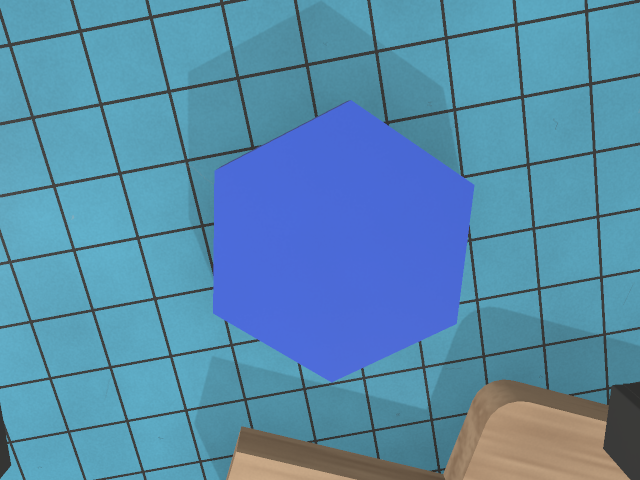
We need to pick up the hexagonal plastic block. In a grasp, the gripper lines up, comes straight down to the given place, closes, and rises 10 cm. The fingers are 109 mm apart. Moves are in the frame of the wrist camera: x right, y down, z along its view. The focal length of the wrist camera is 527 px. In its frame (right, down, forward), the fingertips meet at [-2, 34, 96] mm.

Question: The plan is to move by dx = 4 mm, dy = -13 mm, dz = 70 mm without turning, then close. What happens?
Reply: It's held firmly, and lifts cleanly.

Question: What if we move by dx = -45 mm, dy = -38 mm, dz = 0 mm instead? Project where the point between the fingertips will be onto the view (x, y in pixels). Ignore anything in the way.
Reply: [65, 215]

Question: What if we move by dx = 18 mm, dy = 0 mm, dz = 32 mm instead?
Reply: [388, 378]

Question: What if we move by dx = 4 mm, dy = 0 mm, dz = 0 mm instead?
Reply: [332, 424]
